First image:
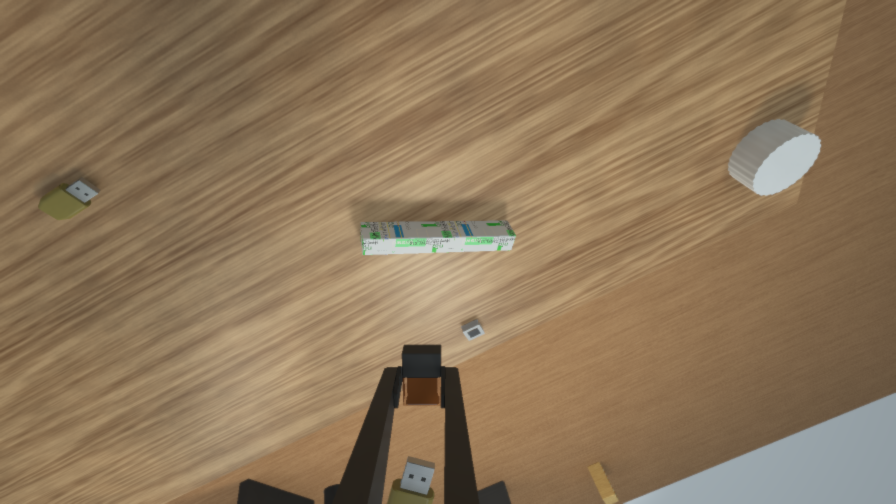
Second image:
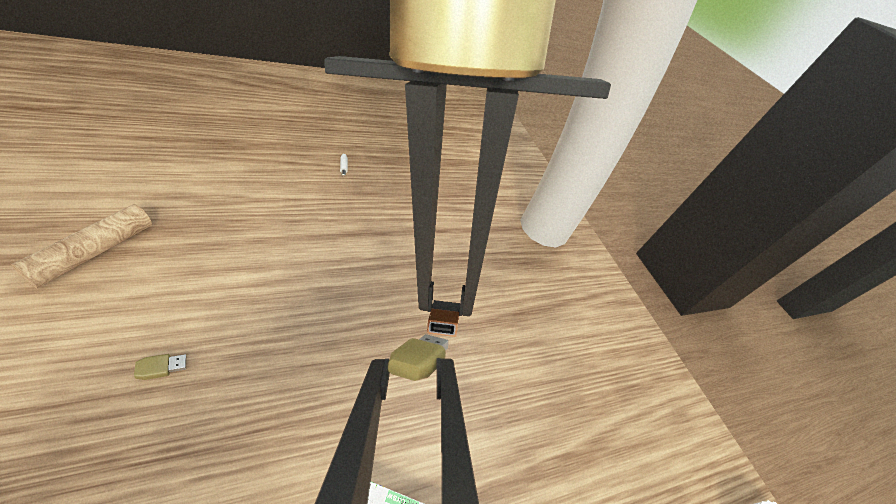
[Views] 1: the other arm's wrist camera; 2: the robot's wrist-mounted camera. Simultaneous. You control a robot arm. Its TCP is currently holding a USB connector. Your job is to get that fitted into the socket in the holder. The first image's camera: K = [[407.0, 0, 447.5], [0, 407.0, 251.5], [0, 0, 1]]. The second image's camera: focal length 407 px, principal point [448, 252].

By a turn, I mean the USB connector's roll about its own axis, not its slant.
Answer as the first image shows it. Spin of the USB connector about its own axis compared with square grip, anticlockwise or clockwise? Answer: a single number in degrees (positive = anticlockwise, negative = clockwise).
7.1
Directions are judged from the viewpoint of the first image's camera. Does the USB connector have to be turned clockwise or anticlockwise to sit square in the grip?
clockwise
